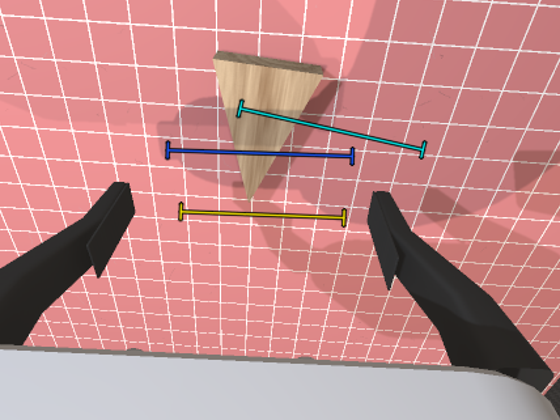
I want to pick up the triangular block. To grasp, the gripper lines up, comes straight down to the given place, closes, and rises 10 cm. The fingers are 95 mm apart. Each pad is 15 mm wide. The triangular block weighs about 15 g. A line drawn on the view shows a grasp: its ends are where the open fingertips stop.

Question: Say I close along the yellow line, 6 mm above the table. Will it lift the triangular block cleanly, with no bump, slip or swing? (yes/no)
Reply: no
